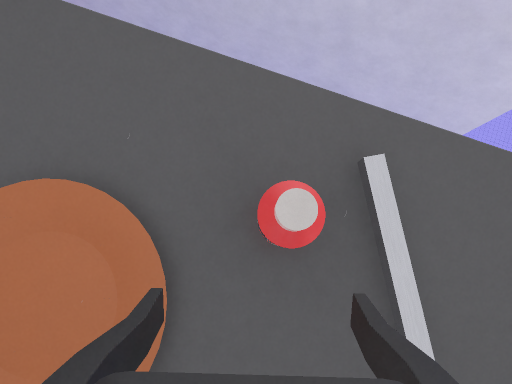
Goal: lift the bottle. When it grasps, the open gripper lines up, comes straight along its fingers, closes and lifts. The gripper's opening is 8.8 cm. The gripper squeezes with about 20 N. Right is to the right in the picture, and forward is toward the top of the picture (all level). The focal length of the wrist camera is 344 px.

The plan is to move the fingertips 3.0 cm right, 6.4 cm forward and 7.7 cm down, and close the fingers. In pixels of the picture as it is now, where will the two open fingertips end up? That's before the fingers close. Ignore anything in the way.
[238, 193] and [361, 196]

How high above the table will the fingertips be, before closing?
11.1 cm

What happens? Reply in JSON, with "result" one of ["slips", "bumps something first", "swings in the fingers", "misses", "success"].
{"result": "success"}
